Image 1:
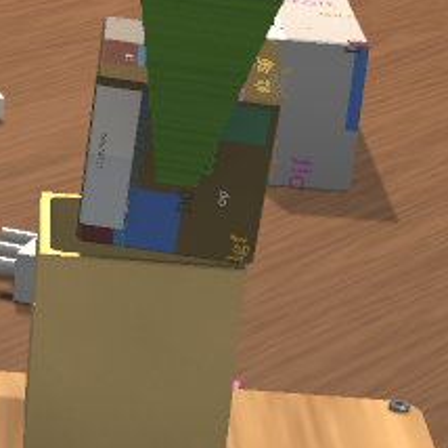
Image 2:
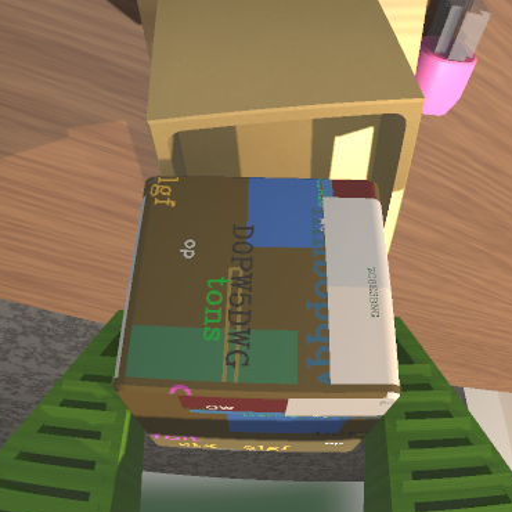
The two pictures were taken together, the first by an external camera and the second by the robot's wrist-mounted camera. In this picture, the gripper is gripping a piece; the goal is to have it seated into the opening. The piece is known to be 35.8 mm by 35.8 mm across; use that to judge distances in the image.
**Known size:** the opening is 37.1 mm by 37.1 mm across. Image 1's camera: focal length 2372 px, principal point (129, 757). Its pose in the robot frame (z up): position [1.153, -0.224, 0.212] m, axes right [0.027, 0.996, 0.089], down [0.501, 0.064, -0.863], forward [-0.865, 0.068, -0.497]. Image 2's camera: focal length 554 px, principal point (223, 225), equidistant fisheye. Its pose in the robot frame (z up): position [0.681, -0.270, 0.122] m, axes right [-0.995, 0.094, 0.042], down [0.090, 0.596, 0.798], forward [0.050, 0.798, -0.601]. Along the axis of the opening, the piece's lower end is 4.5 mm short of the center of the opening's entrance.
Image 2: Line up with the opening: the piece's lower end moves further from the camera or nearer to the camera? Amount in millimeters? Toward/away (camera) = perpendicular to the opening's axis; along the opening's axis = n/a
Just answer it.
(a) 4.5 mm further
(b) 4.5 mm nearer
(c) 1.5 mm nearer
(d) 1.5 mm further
b
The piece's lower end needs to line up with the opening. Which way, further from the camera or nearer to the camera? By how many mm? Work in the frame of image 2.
Nearer, 4.5 mm
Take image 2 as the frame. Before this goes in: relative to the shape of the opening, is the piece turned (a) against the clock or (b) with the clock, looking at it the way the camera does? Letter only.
b
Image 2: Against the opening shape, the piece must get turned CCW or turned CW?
CCW
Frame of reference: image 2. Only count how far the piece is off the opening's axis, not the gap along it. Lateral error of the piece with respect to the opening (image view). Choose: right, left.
Left
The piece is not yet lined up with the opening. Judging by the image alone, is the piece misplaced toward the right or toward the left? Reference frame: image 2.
Toward the left
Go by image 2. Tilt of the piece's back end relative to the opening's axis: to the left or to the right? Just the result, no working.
Left
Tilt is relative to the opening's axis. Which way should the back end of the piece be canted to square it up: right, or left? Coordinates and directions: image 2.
It should be canted right.
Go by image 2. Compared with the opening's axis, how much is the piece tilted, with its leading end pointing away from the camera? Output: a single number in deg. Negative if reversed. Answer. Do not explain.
-2
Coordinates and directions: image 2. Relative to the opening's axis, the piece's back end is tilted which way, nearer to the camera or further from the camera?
Further
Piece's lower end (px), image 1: (166, 218)
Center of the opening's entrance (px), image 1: (139, 229)
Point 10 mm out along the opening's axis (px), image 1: (144, 181)
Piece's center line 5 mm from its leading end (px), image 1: (169, 195)
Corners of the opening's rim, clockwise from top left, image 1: (50, 195), (223, 209), (234, 265), (50, 251)
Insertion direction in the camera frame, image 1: [-0.09, 0.86, 0.50]
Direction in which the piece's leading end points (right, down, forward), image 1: [-0.13, 0.80, 0.58]
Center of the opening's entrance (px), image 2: (289, 199)
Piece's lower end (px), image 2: (260, 239)
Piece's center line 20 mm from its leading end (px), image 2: (257, 346)
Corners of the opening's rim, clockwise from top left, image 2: (164, 132), (408, 112), (379, 249), (197, 266)
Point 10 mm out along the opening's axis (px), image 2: (296, 247)
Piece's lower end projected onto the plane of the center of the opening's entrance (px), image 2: (258, 219)
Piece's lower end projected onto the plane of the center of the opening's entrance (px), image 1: (163, 239)
